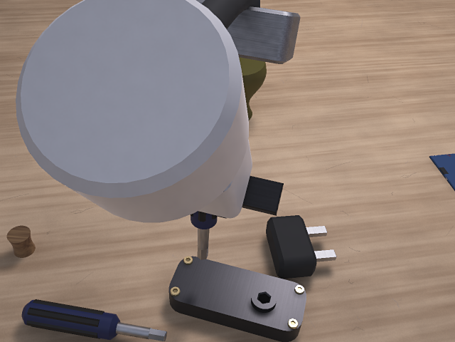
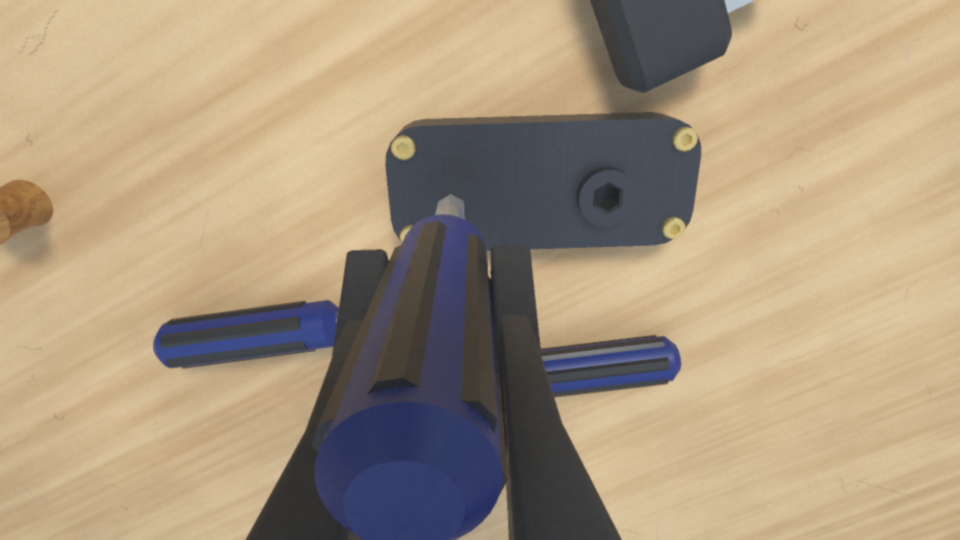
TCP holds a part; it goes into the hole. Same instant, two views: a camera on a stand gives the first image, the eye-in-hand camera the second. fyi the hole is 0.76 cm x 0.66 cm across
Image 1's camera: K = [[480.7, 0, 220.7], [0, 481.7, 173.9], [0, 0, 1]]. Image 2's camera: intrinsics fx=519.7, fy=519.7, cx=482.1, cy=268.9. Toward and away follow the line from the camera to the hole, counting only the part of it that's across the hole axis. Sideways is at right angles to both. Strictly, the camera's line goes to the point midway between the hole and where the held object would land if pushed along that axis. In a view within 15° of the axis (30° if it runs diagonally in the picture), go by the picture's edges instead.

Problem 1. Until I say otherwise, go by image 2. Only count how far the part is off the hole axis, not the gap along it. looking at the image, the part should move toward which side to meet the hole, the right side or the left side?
the right side
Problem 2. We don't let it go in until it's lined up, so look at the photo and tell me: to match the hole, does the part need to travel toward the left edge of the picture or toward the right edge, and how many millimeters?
Toward the right edge, 37.4 mm
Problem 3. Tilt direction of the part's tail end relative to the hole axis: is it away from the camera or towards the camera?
Towards
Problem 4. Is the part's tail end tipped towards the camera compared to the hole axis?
Yes
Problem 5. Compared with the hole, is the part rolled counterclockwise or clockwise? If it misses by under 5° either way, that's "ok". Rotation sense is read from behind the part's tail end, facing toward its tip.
ok
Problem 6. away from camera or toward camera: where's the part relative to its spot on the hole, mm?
toward camera, 19.9 mm
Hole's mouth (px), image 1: (264, 297)
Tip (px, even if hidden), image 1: (202, 256)
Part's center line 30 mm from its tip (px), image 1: (203, 223)
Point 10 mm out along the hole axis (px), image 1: (265, 288)
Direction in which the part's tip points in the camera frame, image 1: [-0.05, 0.75, 0.66]
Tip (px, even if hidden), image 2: (451, 207)
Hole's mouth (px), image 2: (608, 198)
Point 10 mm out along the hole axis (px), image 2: (617, 209)
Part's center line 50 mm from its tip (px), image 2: (437, 295)
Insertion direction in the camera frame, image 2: [-0.02, -0.40, 0.92]
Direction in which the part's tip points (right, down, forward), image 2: [-0.02, -0.37, 0.93]
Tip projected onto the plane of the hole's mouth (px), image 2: (454, 186)
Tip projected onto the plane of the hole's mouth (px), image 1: (202, 274)
